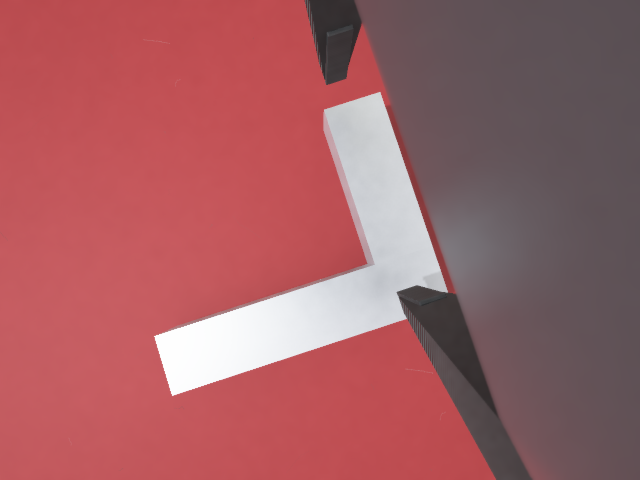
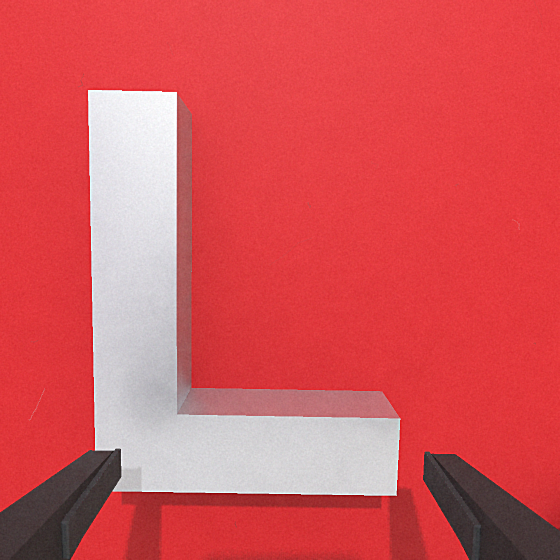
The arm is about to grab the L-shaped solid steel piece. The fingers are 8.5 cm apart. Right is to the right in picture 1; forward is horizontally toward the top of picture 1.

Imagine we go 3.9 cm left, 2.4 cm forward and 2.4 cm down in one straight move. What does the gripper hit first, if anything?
Nothing
